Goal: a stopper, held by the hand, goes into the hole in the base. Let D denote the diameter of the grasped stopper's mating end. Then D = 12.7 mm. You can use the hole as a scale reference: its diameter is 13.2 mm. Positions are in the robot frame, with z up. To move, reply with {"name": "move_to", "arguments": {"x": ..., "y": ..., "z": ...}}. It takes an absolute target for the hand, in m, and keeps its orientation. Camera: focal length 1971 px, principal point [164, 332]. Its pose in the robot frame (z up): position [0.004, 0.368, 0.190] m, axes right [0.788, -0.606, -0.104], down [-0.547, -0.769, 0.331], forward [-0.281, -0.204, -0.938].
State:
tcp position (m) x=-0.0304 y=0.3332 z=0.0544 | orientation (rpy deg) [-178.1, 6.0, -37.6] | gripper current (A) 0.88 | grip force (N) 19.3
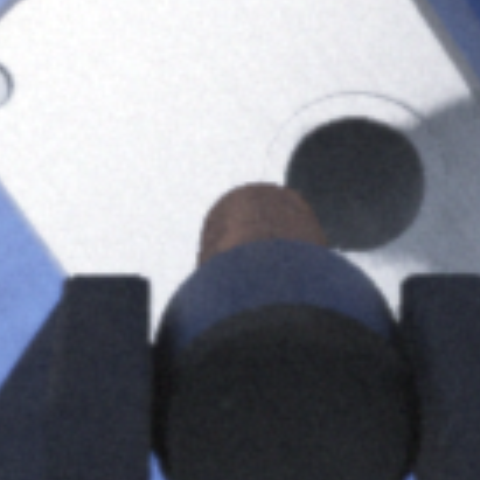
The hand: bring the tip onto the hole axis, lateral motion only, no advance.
{"name": "move_to", "arguments": {"x": -0.0247, "y": 0.3282, "z": 0.0544}}
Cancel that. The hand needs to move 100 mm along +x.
{"name": "move_to", "arguments": {"x": 0.0696, "y": 0.3332, "z": 0.0544}}
